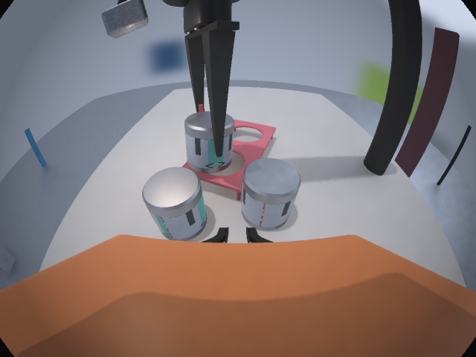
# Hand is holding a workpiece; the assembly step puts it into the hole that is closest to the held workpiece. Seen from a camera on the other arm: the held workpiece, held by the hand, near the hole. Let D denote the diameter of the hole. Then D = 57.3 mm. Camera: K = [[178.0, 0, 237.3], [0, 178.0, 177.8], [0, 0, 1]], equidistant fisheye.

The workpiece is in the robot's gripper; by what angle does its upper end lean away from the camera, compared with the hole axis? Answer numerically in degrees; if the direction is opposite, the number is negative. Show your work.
If it were straight, the workpiece would be seen about 54° from end-on
It's seen about 55° from end-on
Its upper end leans 55 - 54 = 1° farther from the camera, so its lower end points closer to the camera
Answer: 1
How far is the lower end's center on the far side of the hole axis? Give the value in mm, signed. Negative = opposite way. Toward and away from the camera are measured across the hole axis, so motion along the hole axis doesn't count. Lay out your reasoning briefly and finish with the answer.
Lower end at (209, 160), hole at (222, 160)
Gap along the axis ≈ 6.9 mm
Pushed straight in, it lands at (209, 165)
Its miss has a component of 4.1 px closer to the camera
Scale that way ≈ 0.48 px/mm
Offset = 4.1 / 0.48 = 8.5 mm
Answer: -8.5
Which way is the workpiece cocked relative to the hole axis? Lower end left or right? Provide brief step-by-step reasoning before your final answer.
Lower end at (209, 160)
50 mm back along its center line: (209, 122)
If it were straight, that would be at (205, 122)
The difference has a component of 3.7 px right
At about 0.94 px/mm, that's 3.7 / 0.94 = 3.9 mm
Its upper end leans asin(3.9 / 50) = 4° that way, so its lower end points left
Answer: left
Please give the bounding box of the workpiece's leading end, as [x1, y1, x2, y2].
[189, 150, 229, 173]
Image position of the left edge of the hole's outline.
(200, 161)
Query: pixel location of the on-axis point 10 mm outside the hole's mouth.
(222, 153)
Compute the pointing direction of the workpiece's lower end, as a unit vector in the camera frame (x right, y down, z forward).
[-0.09, 0.76, 0.64]
